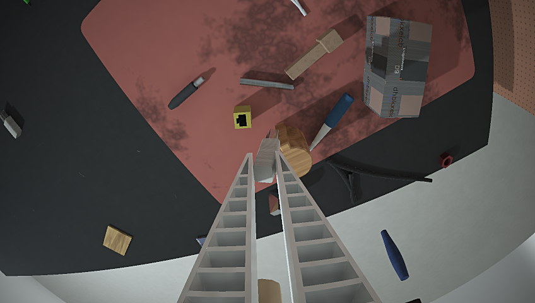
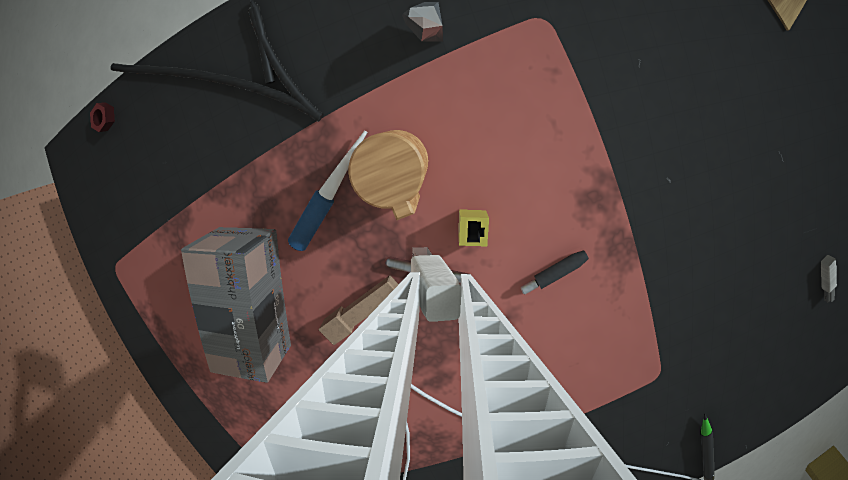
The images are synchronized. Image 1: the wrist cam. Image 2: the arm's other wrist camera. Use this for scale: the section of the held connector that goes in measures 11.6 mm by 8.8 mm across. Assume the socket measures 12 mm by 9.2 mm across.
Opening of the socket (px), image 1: [242, 120]
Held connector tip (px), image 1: [274, 135]
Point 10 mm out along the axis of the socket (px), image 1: [242, 125]
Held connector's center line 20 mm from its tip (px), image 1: [270, 150]
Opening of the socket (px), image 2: [474, 231]
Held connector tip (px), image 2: [419, 259]
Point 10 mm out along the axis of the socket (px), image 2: [475, 237]
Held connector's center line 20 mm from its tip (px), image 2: [428, 275]
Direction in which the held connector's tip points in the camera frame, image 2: [-0.19, -0.26, 0.95]
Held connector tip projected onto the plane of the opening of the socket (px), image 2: [424, 234]
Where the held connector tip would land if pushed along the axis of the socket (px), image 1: [271, 116]
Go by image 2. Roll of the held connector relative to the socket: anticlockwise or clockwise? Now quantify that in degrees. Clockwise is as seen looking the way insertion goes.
0 degrees
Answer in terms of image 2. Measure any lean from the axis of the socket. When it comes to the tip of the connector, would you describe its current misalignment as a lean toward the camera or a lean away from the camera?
Away
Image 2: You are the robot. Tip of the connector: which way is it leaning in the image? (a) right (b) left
b
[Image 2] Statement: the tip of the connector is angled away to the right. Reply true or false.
false
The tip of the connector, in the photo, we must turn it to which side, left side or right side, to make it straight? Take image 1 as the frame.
left
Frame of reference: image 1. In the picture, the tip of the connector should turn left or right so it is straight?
left
